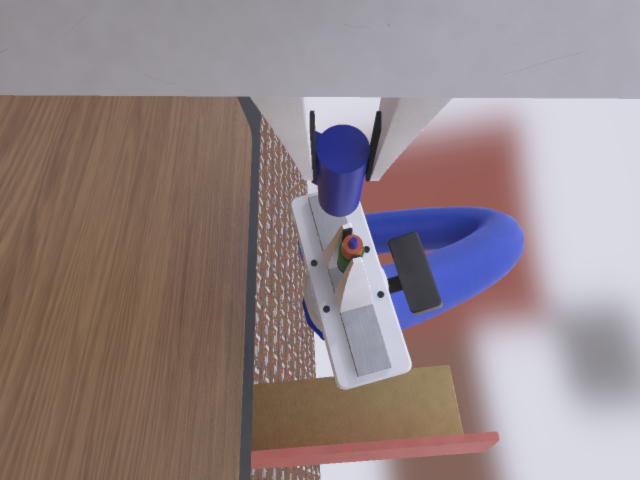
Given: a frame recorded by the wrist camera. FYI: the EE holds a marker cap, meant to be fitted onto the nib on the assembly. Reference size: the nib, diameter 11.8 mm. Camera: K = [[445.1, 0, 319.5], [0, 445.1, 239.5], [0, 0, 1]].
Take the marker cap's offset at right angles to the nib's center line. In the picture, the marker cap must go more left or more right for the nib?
More right
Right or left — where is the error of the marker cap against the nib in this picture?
Left
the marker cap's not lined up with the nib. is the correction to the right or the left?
to the right
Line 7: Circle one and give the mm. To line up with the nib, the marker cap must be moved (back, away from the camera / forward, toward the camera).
Back, away from the camera, 1.7 mm
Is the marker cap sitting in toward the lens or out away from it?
in
